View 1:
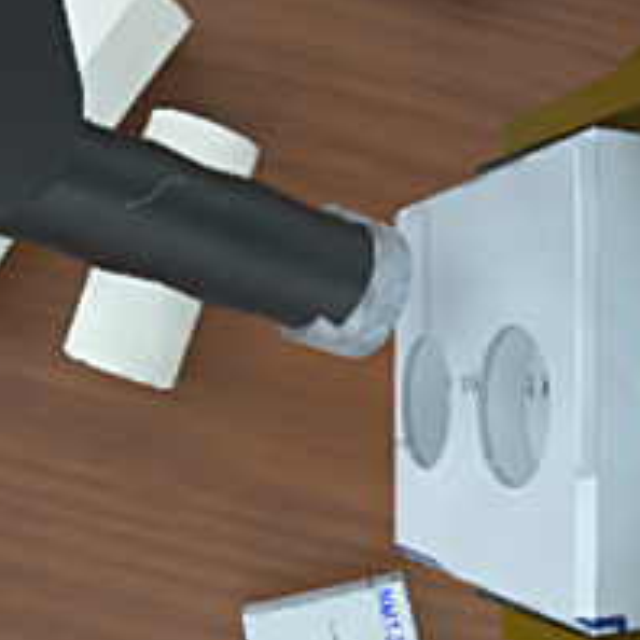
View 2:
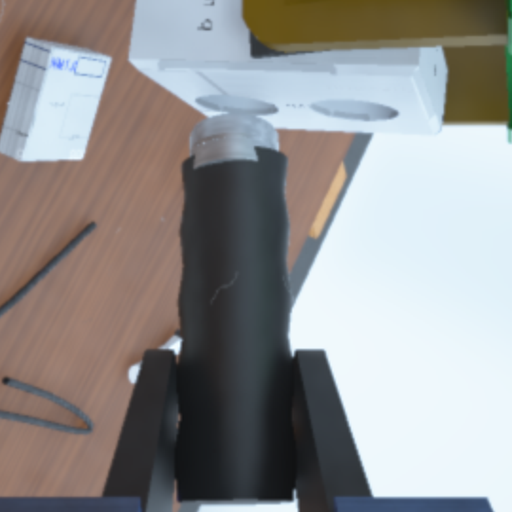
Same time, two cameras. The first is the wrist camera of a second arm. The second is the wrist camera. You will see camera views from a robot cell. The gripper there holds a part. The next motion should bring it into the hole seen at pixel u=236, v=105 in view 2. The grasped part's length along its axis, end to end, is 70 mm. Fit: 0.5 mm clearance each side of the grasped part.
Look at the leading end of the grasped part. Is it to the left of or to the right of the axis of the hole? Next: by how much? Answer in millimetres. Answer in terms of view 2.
0 mm
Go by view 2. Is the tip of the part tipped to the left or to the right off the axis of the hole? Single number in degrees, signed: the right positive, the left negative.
-6.2
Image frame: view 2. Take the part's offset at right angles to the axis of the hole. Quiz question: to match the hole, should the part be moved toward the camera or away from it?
Away from it
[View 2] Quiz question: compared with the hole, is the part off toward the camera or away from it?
Toward it
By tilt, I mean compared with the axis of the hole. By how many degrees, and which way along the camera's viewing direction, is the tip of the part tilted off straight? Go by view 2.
17.9° away from the camera
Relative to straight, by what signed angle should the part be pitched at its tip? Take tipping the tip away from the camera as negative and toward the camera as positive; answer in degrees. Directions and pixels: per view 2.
+17.9°
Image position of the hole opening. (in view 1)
[423, 402]
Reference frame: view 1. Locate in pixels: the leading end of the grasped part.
[374, 293]
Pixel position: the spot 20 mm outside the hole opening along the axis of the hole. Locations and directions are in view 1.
[283, 403]
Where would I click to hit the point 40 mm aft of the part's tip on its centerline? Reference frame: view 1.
[86, 191]
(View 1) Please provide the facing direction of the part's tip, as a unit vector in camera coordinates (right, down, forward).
[0.76, 0.25, 0.60]
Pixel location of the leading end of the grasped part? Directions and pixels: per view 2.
[234, 133]
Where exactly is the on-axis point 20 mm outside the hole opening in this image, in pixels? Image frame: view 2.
[226, 194]
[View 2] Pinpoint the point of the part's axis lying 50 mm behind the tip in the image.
[234, 382]
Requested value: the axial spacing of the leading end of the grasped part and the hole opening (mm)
9 mm
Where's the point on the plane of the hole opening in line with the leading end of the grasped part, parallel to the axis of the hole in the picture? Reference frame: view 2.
[239, 89]
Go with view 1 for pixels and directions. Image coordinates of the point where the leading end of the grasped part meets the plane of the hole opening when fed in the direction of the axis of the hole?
[438, 296]
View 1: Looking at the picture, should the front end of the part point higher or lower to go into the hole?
higher
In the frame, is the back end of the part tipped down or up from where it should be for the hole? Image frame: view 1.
up
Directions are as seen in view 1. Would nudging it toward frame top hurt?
Yes
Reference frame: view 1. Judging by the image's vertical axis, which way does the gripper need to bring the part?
Down
